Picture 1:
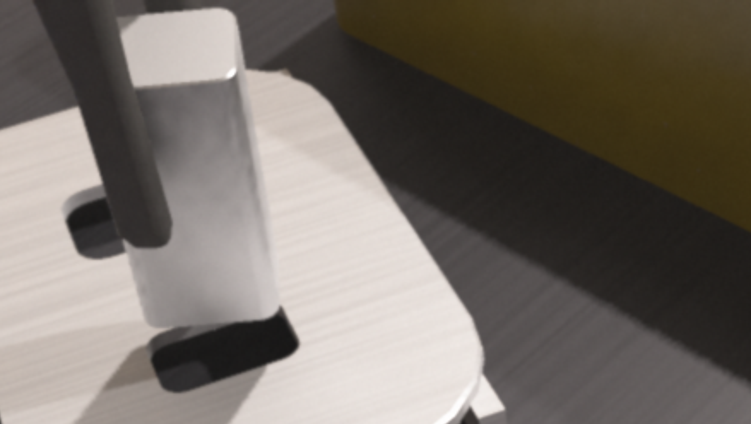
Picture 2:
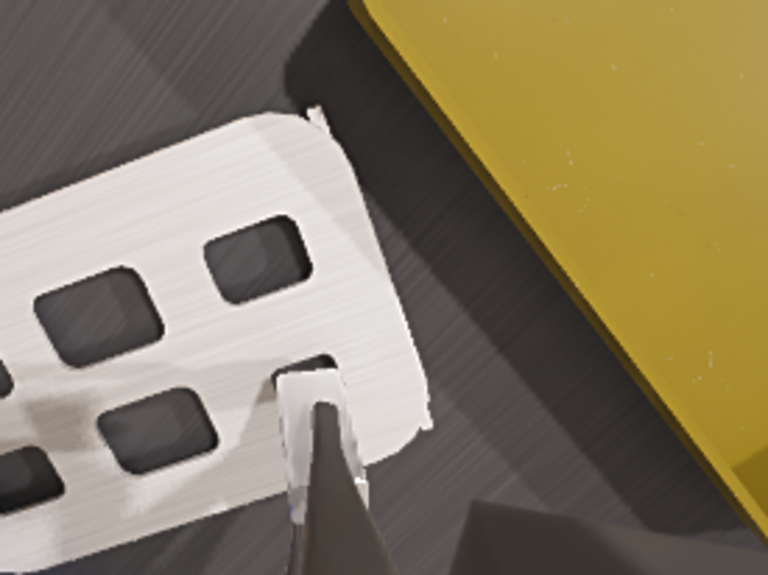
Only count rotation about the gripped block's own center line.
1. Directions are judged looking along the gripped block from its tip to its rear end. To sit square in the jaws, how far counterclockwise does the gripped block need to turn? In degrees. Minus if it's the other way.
16.1
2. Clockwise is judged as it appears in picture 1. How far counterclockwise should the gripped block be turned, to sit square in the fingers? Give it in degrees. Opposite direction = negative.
-16.1
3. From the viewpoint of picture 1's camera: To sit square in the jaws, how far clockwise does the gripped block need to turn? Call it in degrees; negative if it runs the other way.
16.1
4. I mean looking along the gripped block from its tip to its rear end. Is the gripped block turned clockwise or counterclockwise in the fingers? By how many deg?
Clockwise, 16.1 degrees
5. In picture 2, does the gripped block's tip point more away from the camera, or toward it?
Away
